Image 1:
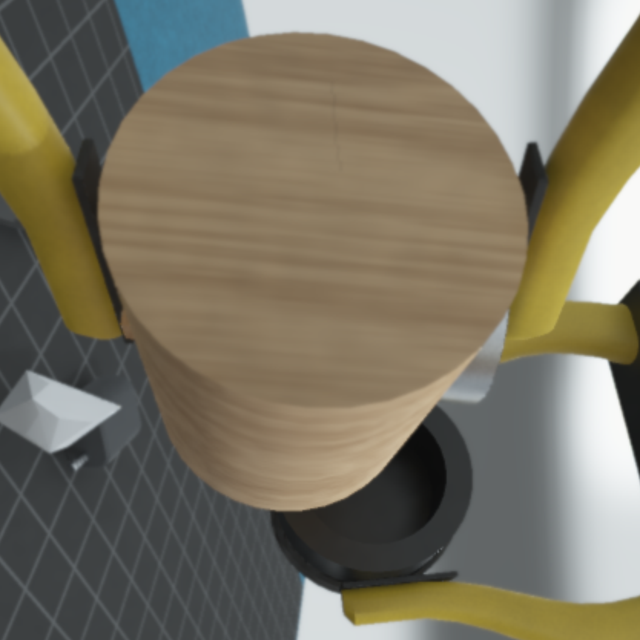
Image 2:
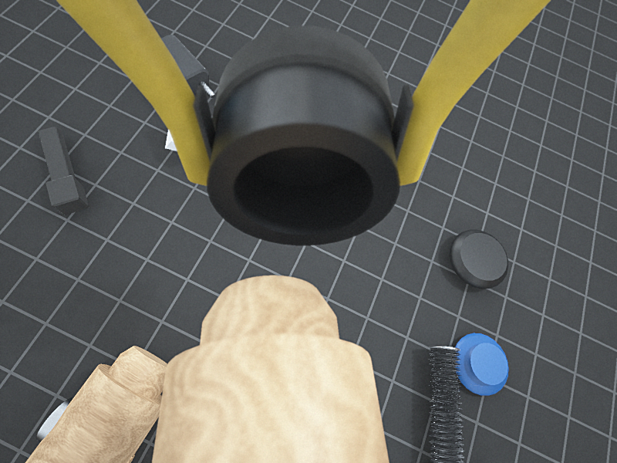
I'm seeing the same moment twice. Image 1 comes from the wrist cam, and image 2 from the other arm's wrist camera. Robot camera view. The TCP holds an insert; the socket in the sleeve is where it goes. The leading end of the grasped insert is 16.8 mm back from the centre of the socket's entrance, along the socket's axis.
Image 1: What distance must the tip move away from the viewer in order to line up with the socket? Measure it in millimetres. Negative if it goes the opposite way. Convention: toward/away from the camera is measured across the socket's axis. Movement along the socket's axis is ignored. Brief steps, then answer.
Image 1: tip at x=281, y=415, socket at x=373, y=471
Image 2: tip at x=270, y=299, socket at x=303, y=197
Let g be the gap along the axis, d the offset away from image 1's camera, and s the offset to the right in image 1
s ≈ -20.3 mm
In image 1 it looks 3.4 mm out along the axis: 0.31 g + 0.93 d + 0.2 s = 3.4
In image 2 it looks 24.9 mm out along the axis: 0.79 g - 0.17 d - 0.59 s = 24.9
Solving: g = 16.9 mm, d = 2.4 mm
Answer: -2.4
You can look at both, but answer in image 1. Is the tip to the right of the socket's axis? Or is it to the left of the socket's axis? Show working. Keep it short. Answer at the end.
Tip at x=281, y=415, socket at x=373, y=471
Gap along the axis ≈ 16.8 mm
Pushed straight in, it lands at x=282, y=443
Its miss has a component of 95.0 px to the left
Scale that way ≈ 4.67 px/mm
Offset = 95.0 / 4.67 = 20.3 mm
Answer: Left
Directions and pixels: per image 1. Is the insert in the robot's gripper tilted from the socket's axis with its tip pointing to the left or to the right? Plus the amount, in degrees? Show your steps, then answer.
Tip at x=281, y=415
50 mm back along its center line: x=302, y=297
If it were straight, that would be at x=279, y=274
The difference has a component of 27.7 px to the right
At about 7.85 px/mm, that's 27.7 / 7.85 = 3.5 mm
Its tail end leans asin(3.5 / 50) = 4° that way, so its tip points to the left
Answer: Left, 4°
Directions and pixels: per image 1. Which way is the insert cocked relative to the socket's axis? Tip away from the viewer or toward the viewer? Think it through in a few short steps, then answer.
If it were straight, the insert would be seen about 21° from end-on
It's seen about 18° from end-on
Its tail end leans 21 - 18 = 3° toward the viewer, so its tip points away from the viewer
Answer: Away
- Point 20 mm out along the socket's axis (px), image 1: x=385, y=440
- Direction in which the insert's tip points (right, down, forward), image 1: [-0.11, 0.28, 0.95]
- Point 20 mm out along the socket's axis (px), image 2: x=303, y=278
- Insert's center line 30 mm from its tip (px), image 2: x=272, y=441
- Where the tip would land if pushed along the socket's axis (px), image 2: x=273, y=241
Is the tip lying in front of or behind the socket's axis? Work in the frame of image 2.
Behind
